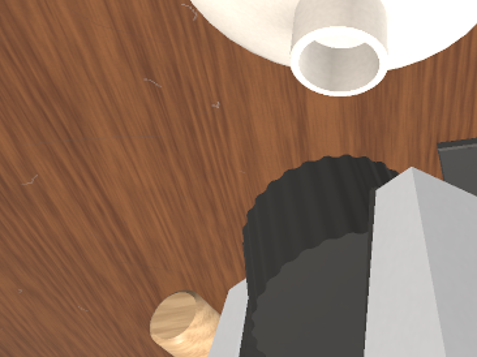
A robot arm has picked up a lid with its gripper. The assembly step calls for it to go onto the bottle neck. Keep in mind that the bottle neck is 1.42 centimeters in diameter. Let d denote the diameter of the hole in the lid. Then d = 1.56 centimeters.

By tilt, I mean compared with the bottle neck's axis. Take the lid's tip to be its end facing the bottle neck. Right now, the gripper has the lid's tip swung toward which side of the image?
Left
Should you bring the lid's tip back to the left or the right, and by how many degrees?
The right, 12°
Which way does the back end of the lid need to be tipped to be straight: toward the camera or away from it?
The back end needs to be tipped away from the camera.
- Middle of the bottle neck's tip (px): (339, 64)
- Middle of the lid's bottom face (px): (331, 227)
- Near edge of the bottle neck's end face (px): (340, 28)
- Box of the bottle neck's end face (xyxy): [289, 28, 388, 97]
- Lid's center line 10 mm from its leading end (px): (349, 291)
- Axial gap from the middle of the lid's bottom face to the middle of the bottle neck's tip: 26.7 mm
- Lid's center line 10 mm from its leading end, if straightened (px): (328, 311)
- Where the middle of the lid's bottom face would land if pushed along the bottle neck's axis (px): (338, 63)
